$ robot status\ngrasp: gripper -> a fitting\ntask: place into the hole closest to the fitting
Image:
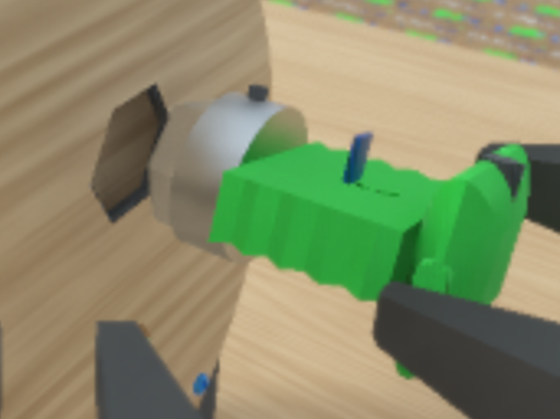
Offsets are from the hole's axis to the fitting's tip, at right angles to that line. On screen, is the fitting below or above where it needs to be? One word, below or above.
above
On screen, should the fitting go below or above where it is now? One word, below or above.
below
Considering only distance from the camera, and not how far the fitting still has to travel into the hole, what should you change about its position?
Move it closer to the camera
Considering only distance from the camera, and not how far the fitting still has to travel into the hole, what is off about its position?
It is too far from the camera
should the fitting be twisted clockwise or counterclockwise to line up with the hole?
counterclockwise
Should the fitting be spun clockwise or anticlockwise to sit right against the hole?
anticlockwise
